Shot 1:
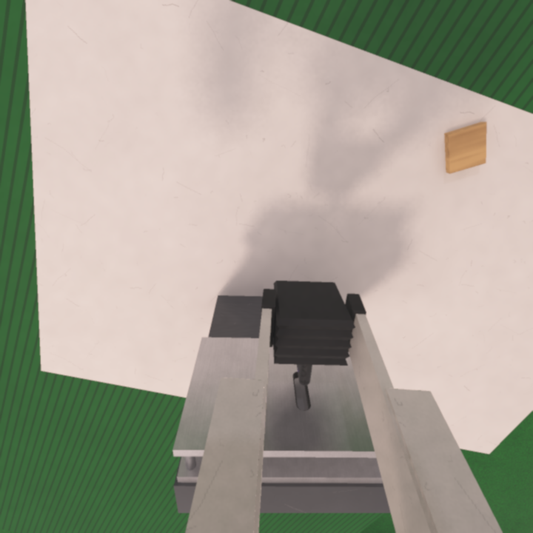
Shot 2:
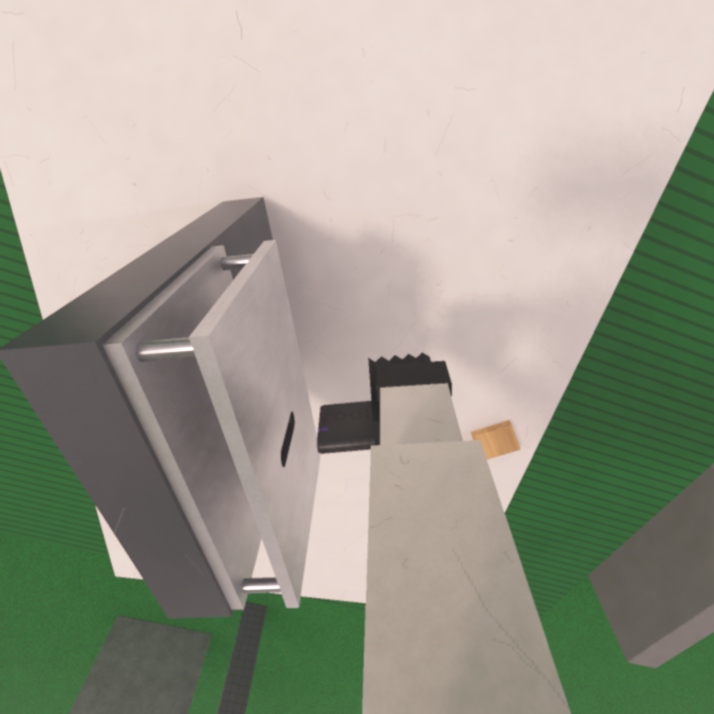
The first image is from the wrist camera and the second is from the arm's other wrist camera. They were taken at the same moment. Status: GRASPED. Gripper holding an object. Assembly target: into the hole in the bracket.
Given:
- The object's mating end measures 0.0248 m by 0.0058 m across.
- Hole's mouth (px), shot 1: x=301, y=389
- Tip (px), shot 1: x=302, y=368
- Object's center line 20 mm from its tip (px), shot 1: x=305, y=339
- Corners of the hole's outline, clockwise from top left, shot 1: x=293, y=372, x=304, y=372, x=310, y=409, x=298, y=409
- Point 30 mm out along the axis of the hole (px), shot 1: x=306, y=347
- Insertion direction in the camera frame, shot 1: [-0.04, 0.89, 0.45]
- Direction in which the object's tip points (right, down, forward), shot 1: [-0.04, 0.91, 0.41]
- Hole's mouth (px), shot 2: x=288, y=437
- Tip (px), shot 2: x=319, y=428
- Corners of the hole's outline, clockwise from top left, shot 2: x=292, y=410, x=295, y=422, x=283, y=468, x=280, y=455
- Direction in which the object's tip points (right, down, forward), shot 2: [-0.99, 0.10, 0.04]
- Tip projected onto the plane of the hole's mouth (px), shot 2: x=290, y=430
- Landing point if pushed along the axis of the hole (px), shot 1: x=300, y=383
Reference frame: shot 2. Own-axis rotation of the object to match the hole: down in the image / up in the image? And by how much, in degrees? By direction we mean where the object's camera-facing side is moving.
0°
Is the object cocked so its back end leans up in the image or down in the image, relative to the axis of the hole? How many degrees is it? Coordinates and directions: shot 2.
1° up
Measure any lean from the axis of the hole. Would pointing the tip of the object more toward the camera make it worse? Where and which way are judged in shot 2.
Yes
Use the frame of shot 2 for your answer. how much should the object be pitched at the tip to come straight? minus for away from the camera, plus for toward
-2°
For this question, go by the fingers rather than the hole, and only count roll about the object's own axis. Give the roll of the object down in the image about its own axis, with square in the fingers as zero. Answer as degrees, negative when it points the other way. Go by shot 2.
3
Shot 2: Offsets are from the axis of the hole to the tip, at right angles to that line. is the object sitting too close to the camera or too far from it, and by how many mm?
too far from the camera, 3 mm
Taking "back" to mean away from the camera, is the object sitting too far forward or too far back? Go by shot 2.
too far back
